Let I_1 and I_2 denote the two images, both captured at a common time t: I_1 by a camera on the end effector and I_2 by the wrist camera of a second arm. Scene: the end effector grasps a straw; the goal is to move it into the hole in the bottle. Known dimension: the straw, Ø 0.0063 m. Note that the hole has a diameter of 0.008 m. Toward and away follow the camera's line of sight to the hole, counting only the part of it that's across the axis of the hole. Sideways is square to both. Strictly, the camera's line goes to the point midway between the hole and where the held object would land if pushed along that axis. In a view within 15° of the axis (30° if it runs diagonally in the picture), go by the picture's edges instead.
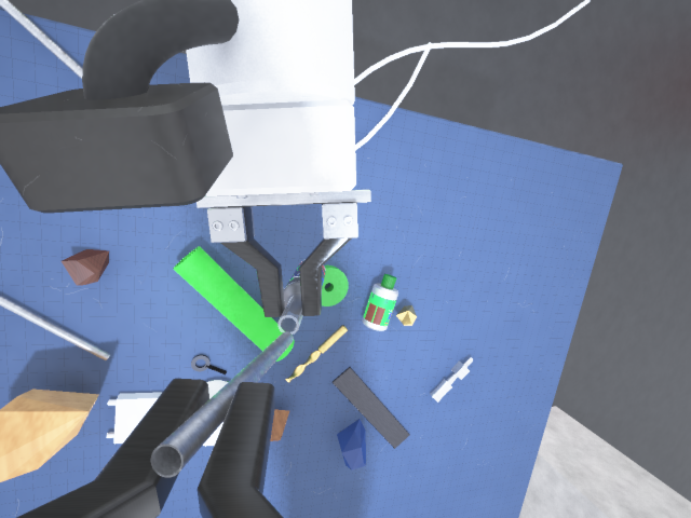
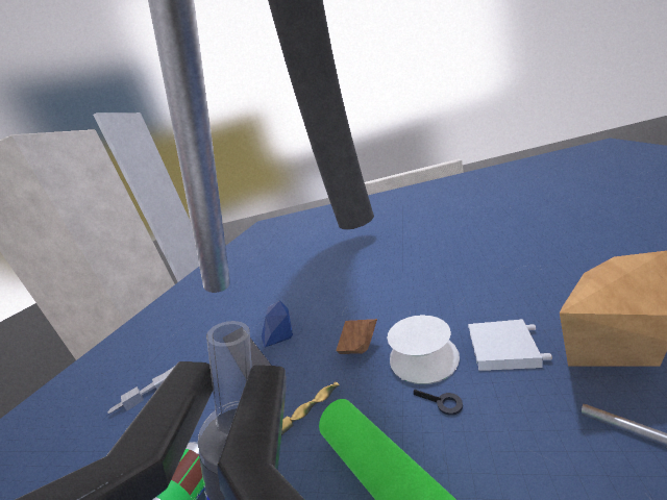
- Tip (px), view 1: (286, 338)
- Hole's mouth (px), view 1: (288, 325)
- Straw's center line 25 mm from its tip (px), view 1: (270, 354)
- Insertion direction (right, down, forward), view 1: [0.02, -0.23, 0.97]
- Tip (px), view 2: (216, 283)
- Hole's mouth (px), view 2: (228, 332)
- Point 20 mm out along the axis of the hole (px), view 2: (222, 264)
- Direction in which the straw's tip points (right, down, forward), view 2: [-0.09, 0.82, 0.57]
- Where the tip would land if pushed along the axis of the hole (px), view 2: (221, 332)
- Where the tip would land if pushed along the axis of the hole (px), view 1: (292, 325)
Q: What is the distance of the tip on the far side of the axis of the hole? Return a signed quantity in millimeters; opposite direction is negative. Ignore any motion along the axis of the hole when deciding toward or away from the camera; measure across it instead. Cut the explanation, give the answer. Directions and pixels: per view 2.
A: 0.7
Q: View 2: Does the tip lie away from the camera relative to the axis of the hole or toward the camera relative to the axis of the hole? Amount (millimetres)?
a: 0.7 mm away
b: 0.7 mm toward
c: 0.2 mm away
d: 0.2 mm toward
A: a
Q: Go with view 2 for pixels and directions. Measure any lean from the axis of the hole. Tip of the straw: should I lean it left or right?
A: Left.
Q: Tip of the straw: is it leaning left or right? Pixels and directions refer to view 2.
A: Right.
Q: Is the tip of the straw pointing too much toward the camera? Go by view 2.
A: No
